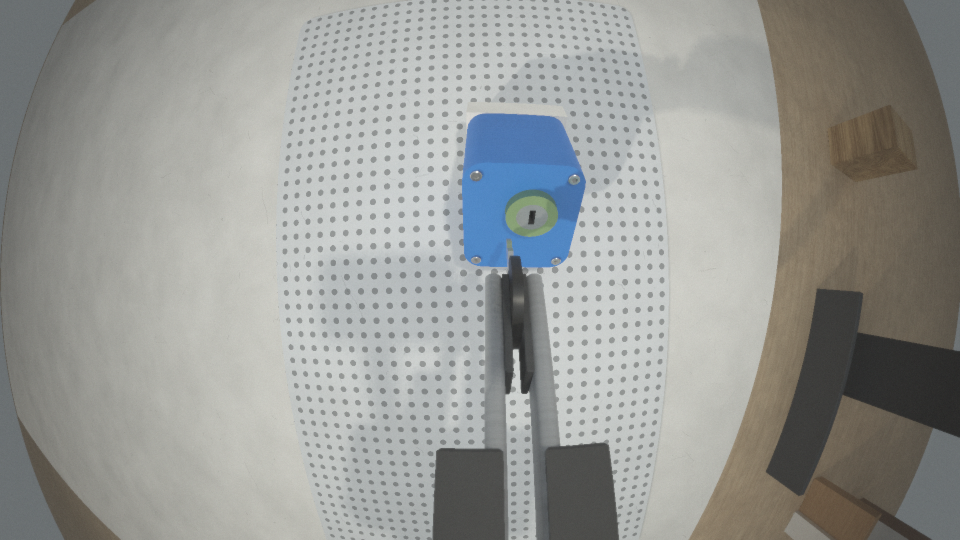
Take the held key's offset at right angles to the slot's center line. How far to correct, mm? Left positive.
-10.5 mm
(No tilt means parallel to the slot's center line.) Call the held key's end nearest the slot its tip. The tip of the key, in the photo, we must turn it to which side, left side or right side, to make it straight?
right
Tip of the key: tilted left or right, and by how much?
Left by 2°
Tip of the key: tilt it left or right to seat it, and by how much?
Right by 2°
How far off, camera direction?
7.9 mm too far from the camera.
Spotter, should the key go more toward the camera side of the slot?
Yes
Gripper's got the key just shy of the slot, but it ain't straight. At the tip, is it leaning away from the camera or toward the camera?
Away
